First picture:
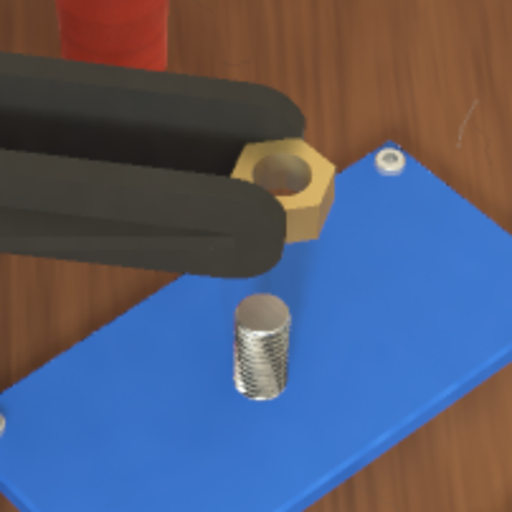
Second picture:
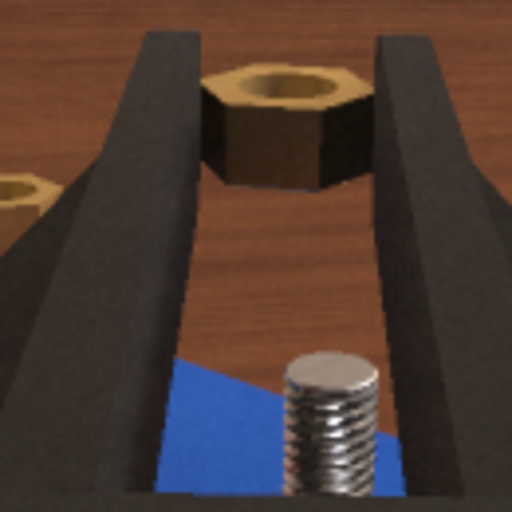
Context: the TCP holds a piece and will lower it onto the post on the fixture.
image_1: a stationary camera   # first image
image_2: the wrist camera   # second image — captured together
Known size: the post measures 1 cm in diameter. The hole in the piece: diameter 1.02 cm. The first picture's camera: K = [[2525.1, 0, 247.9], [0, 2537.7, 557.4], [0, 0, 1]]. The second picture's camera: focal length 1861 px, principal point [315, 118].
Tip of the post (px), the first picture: [262, 312]
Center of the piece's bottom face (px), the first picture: [281, 209]
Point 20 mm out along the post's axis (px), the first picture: [264, 234]
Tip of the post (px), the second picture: [331, 369]
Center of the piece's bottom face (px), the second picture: [286, 166]
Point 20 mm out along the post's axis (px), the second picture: [335, 186]
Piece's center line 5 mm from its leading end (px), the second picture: [287, 119]
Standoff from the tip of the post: 21.3 mm
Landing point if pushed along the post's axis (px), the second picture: [283, 360]
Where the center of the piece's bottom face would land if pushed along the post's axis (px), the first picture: [278, 293]
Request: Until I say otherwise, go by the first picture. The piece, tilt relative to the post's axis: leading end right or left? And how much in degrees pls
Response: 0°
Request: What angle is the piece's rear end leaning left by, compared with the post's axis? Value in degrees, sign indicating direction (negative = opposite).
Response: 0
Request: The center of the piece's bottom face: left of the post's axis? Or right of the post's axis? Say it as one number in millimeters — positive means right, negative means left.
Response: +2.8
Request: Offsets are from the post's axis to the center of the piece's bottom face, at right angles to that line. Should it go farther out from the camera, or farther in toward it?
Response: Farther in toward the camera, 4.7 mm.
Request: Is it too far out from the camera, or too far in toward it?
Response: Too far out from the camera, 4.7 mm.
